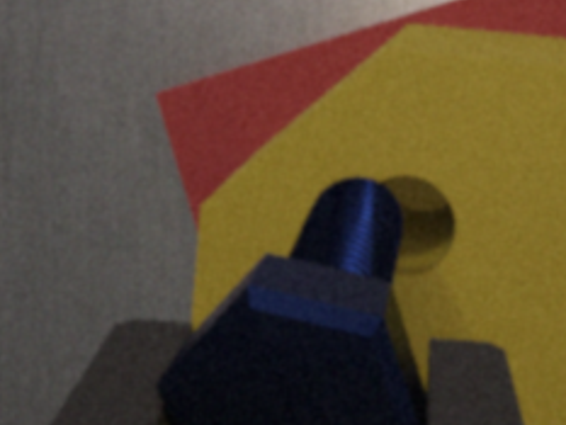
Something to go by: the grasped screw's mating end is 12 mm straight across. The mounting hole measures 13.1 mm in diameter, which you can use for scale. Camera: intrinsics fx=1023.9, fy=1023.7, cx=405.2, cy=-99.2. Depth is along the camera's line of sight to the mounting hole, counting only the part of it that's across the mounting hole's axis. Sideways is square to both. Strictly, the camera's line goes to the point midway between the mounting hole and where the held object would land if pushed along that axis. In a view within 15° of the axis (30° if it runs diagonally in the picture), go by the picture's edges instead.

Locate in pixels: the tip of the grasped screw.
[357, 221]
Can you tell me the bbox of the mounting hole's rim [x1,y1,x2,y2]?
[356, 175, 455, 275]
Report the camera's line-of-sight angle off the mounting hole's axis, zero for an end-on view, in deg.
18°
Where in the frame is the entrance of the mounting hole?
[405, 225]
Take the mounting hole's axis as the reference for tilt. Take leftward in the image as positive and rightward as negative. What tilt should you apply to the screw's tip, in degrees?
-2°
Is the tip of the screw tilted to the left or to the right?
The tip is tilted to the left.
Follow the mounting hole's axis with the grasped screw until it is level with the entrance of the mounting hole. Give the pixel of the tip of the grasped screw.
[363, 208]
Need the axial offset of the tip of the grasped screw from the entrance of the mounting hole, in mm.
6.0 mm
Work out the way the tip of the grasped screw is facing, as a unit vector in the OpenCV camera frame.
[0.06, 0.00, 1.00]
